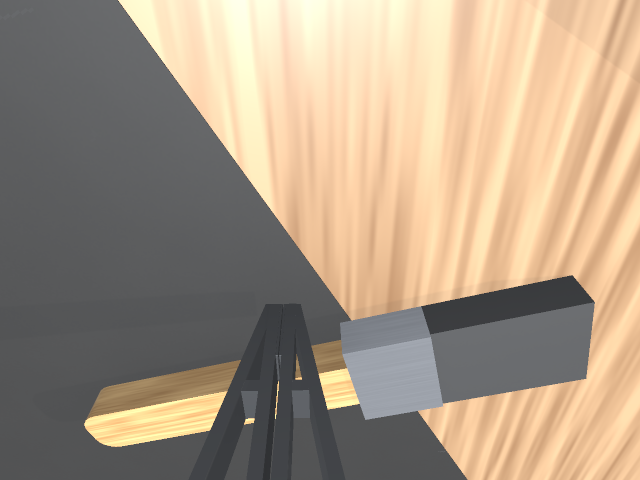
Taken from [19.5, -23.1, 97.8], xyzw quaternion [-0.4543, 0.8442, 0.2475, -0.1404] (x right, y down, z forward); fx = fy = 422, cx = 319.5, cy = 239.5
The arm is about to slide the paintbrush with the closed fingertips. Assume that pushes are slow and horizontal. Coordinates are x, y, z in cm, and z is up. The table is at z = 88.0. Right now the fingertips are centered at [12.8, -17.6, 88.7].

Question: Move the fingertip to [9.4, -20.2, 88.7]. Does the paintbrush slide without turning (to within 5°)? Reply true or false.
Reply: false
